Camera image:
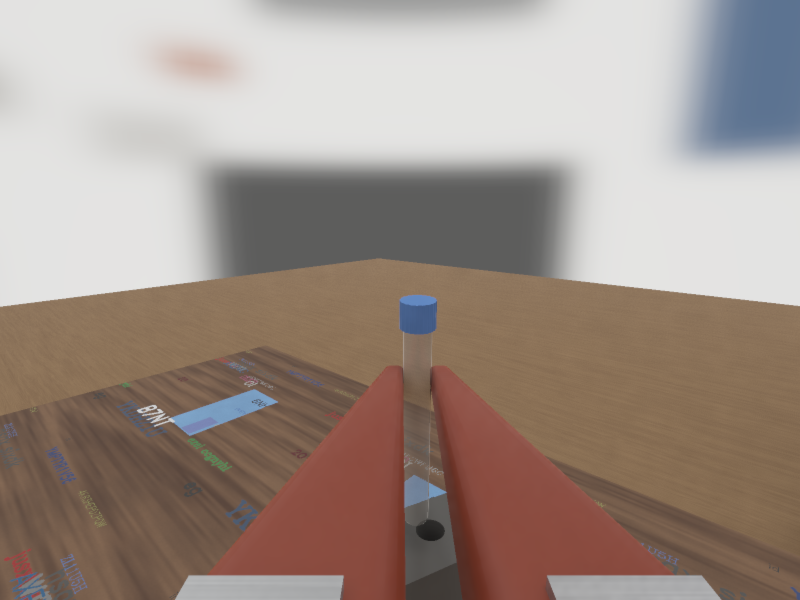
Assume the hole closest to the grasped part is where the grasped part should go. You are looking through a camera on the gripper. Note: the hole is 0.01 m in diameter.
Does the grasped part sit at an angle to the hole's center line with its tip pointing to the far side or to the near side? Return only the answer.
far side

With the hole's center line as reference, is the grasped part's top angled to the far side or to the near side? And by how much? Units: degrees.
4° to the near side

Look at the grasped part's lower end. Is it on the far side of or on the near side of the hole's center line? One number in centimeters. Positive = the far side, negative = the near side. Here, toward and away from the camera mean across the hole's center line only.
0.0

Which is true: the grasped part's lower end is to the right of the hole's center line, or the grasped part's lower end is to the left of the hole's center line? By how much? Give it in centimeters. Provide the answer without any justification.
0.5 cm left

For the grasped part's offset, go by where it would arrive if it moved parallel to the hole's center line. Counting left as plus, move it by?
-5 mm

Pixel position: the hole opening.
x=430, y=530

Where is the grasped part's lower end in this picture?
x=415, y=516

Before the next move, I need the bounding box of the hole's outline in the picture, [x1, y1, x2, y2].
[415, 519, 444, 541]

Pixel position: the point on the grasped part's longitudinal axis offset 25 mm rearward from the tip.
x=416, y=454

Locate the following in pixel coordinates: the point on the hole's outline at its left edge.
x=415, y=529

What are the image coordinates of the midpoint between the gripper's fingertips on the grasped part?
x=416, y=376

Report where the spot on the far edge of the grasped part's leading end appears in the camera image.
x=415, y=508

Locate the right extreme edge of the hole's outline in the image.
x=444, y=530

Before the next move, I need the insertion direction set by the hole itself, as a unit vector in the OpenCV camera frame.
[0.00, 0.97, 0.23]

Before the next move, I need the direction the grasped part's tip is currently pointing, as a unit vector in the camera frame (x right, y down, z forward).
[0.00, 0.95, 0.30]

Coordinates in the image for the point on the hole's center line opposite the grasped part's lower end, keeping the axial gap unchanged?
x=430, y=516

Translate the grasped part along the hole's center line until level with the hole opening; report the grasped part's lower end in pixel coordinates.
x=415, y=530
